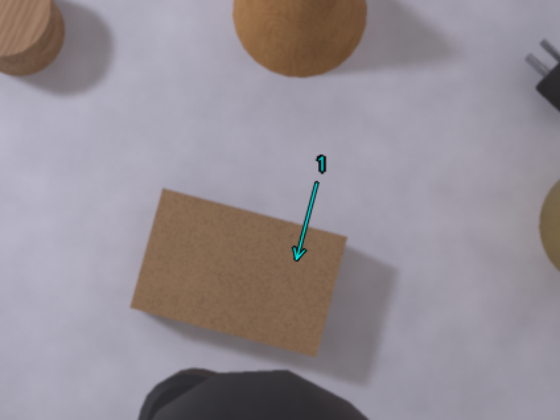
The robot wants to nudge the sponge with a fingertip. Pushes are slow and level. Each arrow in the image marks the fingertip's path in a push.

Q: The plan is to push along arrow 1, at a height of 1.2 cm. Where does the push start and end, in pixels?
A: From (316, 182) to (296, 259)

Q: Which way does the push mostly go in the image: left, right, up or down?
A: down

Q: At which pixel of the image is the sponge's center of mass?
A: (239, 274)

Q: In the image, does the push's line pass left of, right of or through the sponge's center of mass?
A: Right of it

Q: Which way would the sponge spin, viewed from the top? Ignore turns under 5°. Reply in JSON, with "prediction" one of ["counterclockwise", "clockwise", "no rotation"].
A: {"prediction": "clockwise"}
